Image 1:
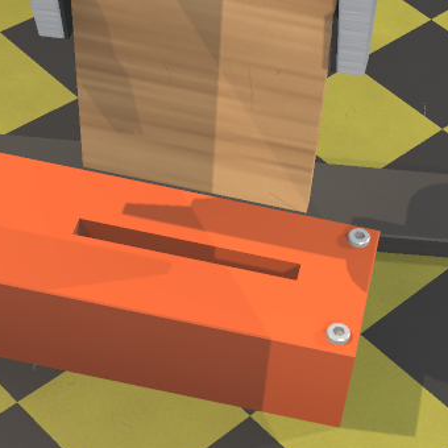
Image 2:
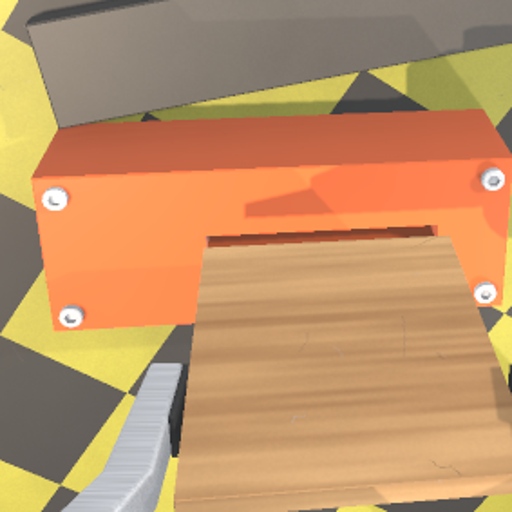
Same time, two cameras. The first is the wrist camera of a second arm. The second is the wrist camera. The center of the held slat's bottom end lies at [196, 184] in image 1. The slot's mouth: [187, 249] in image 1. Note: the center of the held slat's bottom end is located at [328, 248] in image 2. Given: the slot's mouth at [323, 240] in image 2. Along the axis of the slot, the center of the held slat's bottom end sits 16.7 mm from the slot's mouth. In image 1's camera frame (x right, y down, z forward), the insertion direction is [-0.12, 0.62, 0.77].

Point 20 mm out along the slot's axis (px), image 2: [328, 284]
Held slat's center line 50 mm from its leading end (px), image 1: [201, 28]
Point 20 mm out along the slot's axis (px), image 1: [188, 196]
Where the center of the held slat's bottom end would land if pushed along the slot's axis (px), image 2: [323, 213]
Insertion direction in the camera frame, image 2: [-0.10, -0.35, 0.93]
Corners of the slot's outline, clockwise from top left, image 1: [79, 218], [300, 264], [296, 280], [72, 234]
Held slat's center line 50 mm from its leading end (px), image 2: [347, 393]
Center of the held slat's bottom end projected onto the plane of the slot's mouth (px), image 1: [195, 228]
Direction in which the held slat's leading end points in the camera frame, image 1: [-0.12, 0.62, 0.77]
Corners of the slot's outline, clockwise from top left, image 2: [205, 236], [438, 224], [437, 244], [206, 256]

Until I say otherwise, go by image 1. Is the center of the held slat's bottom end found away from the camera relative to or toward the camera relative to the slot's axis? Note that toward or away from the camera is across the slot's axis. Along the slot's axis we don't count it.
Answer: Away

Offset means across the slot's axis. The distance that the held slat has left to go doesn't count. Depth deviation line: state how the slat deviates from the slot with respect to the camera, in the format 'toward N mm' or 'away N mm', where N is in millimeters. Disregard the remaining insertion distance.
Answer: away 7.8 mm
